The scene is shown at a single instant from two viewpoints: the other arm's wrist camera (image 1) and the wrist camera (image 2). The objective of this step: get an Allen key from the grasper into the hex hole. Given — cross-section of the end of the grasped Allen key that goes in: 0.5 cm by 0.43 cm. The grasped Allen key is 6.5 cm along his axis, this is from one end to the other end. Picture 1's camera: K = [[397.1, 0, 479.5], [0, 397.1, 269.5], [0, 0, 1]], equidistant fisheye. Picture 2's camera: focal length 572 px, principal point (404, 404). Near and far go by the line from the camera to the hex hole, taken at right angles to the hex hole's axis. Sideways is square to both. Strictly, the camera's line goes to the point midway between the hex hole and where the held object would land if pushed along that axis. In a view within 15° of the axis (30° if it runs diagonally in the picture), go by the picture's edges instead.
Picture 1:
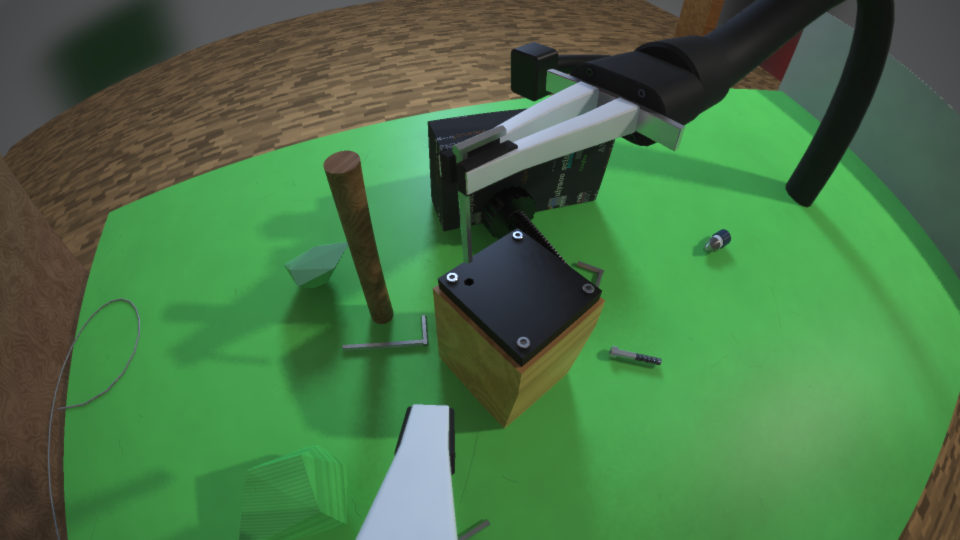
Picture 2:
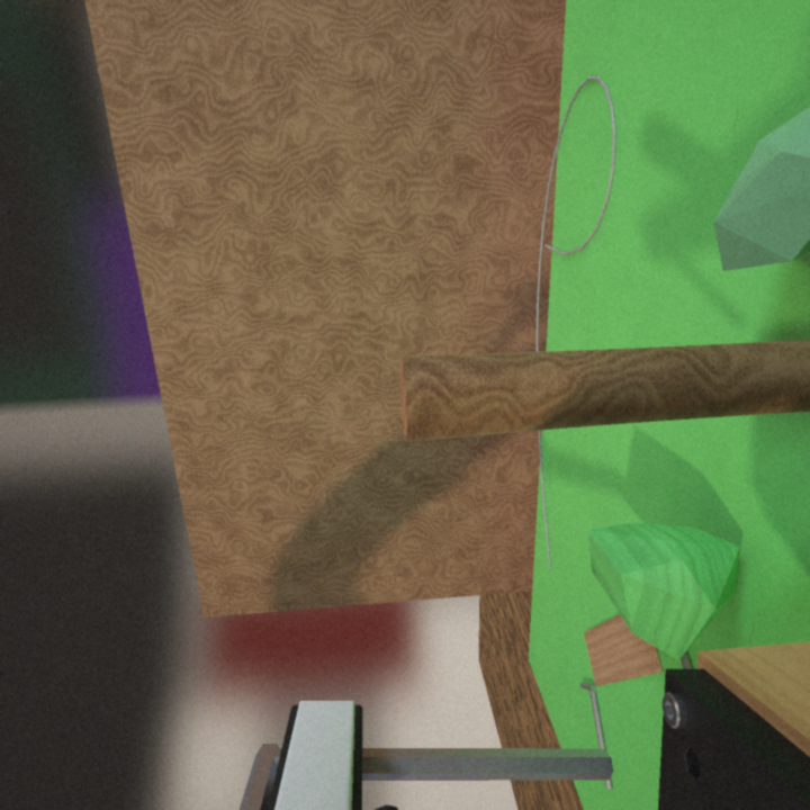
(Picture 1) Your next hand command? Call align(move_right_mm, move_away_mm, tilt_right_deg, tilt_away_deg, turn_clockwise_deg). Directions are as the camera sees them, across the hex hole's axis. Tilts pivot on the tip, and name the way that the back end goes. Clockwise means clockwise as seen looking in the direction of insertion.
align(-0.1, 0.0, 0, 0, 0)
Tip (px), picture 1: (467, 260)
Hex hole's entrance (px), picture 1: (468, 281)
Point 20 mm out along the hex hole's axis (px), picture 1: (467, 255)
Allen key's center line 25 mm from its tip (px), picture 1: (465, 221)
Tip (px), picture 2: (608, 764)
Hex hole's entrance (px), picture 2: (691, 763)
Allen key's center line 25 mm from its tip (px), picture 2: (474, 764)
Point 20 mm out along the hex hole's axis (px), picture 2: (587, 764)
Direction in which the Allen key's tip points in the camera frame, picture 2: [1.00, 0.04, 0.07]
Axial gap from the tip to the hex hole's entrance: 16.1 mm
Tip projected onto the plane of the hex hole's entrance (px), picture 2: (692, 763)
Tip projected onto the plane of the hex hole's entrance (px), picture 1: (469, 281)
